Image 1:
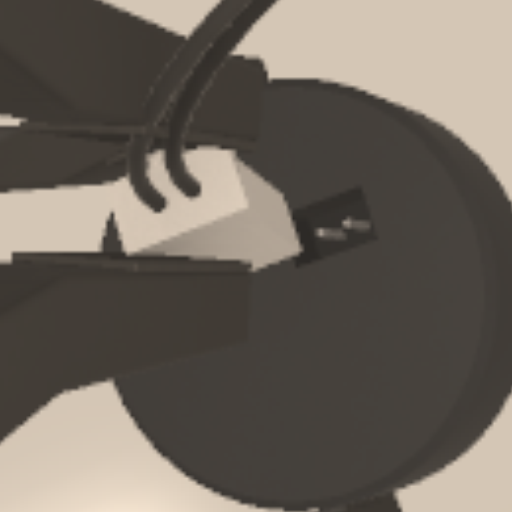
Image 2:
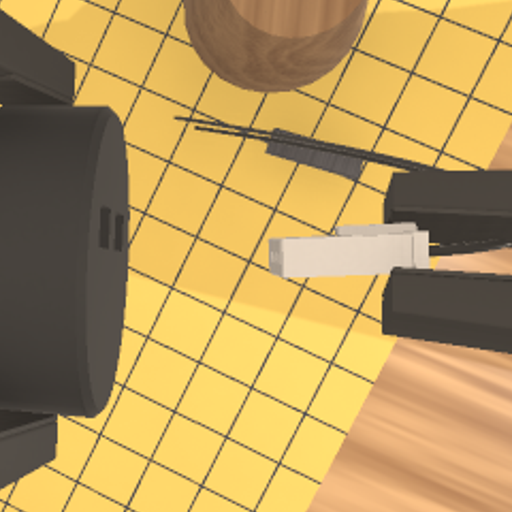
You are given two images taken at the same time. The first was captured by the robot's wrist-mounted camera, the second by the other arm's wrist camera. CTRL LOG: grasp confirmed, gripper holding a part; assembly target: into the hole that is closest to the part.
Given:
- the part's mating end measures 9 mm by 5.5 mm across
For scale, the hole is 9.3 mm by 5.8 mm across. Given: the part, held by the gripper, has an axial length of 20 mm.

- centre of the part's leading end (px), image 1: [247, 242]
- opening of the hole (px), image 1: [328, 227]
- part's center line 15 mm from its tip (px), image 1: [194, 208]
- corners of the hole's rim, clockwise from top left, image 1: [280, 215], [361, 185], [377, 239], [296, 268]
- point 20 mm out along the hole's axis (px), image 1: [251, 215]
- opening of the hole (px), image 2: [119, 232]
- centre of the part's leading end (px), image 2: [274, 257]
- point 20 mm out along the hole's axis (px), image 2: [254, 237]
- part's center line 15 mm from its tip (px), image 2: [381, 253]
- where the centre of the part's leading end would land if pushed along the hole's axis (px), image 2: [118, 250]
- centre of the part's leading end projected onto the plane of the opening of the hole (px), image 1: [336, 252]
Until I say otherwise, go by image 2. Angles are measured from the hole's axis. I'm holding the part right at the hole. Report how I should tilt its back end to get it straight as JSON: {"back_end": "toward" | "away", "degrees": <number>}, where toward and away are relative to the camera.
{"back_end": "toward", "degrees": 9}
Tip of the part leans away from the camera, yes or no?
No
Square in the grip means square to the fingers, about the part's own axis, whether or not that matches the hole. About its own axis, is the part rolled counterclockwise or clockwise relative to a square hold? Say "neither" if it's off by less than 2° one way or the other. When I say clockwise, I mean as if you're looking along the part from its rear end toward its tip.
counterclockwise
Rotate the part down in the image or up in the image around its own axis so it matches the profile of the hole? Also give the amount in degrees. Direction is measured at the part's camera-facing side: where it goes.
up, 3°
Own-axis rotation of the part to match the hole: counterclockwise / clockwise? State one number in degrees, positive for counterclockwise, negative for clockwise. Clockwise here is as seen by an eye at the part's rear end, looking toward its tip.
-3
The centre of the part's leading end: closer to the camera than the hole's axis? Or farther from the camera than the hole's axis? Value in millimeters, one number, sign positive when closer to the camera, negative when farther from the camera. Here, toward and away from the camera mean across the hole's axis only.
0
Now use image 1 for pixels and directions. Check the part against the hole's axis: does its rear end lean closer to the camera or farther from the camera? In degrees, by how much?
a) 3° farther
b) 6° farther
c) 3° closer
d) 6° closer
d
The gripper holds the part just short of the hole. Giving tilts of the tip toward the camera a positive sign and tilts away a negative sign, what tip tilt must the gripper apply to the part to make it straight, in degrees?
+6°
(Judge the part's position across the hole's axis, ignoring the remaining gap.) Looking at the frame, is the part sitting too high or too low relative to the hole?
Too low
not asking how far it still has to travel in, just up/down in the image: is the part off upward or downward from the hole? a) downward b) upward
a
